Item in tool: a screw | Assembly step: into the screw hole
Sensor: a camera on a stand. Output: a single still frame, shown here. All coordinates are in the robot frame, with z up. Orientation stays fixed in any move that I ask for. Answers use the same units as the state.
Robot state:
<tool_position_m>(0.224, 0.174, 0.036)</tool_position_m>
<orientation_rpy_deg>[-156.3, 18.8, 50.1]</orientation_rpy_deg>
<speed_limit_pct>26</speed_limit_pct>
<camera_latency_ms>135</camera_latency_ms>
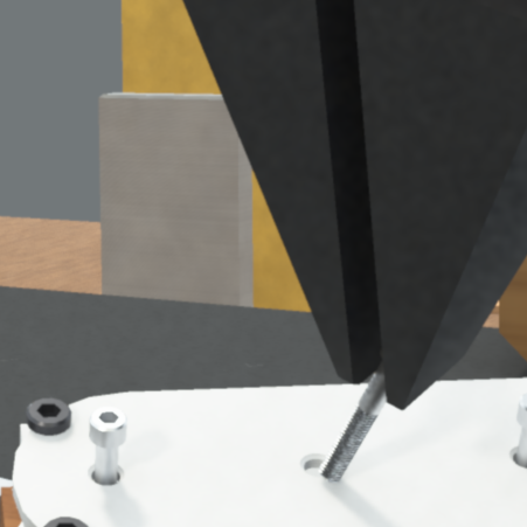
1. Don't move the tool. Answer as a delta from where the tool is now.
(0.000, 0.000, 0.000)
